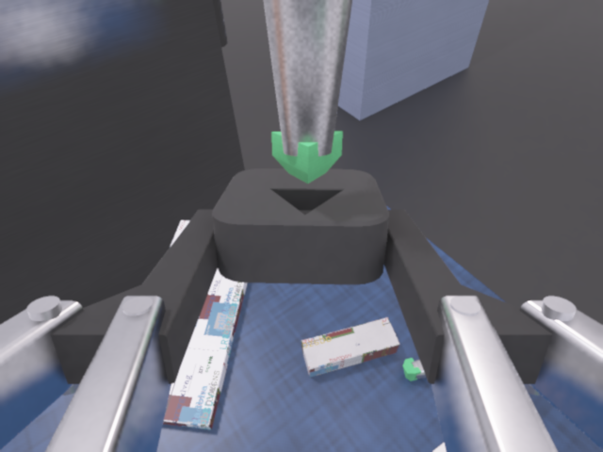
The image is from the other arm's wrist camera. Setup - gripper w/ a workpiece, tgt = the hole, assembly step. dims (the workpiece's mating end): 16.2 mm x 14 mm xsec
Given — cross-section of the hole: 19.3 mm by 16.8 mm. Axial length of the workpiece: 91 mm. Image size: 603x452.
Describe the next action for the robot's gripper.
Turn the workpiece 2° clockwise, as seen from its back end. Move the workpiece 7.2 mm further from the camera. Then guide it straight in.

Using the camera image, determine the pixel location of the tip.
[307, 176]

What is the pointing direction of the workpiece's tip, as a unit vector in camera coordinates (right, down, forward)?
[0.00, 0.90, 0.43]

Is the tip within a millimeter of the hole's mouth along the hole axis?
no

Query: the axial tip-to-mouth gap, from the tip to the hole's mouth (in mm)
7.7 mm

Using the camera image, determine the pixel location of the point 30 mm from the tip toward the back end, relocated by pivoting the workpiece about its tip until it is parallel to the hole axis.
[308, 29]

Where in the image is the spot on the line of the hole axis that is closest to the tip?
[306, 167]

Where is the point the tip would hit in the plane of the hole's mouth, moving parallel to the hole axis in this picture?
[307, 207]
